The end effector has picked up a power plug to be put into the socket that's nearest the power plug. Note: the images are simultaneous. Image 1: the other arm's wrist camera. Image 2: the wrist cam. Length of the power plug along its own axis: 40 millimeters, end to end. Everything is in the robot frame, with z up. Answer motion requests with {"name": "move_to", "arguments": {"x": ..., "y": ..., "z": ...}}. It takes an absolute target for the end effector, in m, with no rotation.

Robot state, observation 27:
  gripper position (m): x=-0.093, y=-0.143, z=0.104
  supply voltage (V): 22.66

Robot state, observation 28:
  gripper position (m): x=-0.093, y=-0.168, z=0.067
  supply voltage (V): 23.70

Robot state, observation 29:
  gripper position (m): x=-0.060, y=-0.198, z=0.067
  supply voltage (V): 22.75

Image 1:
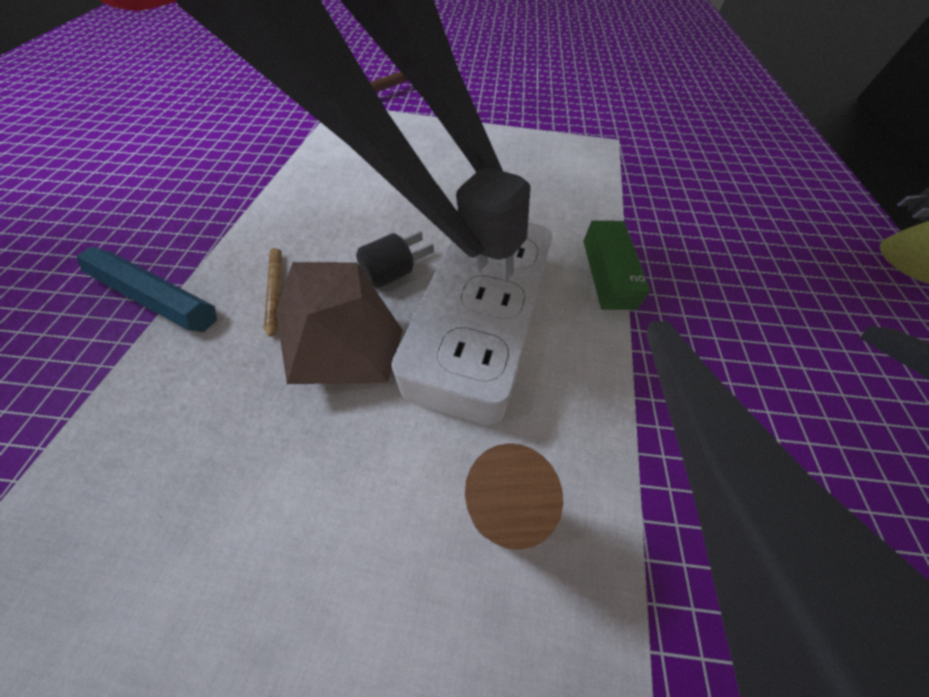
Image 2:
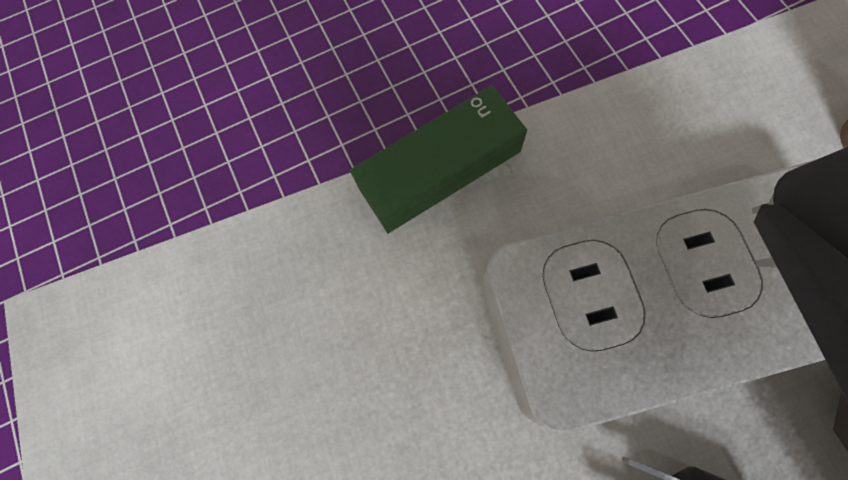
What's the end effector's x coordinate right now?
-0.060

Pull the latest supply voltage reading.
22.75 V

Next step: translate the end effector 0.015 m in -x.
{"name": "move_to", "arguments": {"x": -0.075, "y": -0.198, "z": 0.067}}
